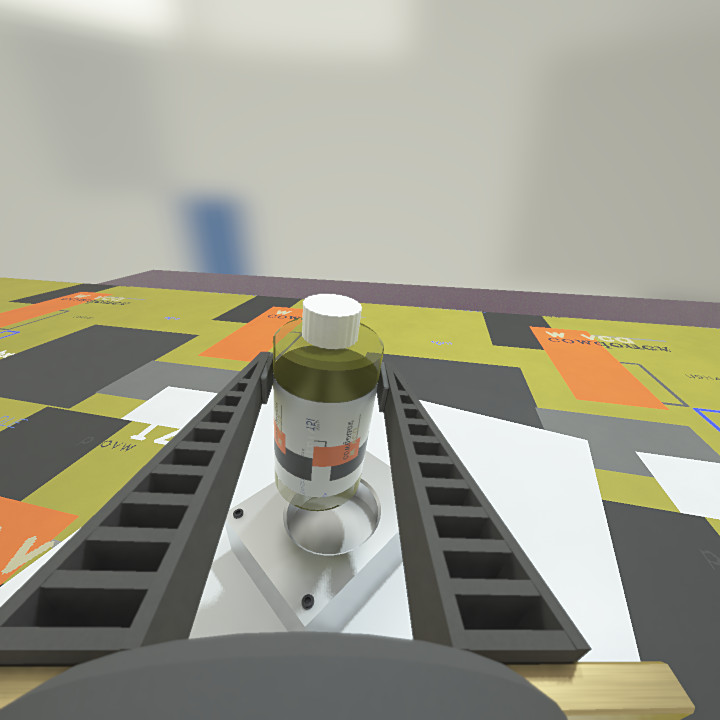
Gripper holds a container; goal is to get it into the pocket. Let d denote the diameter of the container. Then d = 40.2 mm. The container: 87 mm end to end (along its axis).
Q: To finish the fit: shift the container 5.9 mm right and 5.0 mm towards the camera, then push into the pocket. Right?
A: No. Tilt the container's back end 6° left and 5° away from the camera, pivoting on its lower end. Then make that move, and push it straight in.

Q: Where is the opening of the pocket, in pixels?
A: [332, 508]

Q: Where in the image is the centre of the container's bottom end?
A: [318, 475]

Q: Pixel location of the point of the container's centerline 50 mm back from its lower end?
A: [325, 390]

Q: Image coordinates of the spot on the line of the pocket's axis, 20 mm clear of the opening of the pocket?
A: [331, 477]

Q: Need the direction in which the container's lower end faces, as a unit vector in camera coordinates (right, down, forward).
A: [-0.12, 0.85, 0.51]

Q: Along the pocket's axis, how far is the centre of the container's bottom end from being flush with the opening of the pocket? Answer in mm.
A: 17.2 mm

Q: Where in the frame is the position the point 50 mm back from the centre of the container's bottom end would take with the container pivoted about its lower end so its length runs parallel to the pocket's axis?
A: [311, 384]

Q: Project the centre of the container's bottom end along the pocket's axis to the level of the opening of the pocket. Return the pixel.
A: [320, 501]
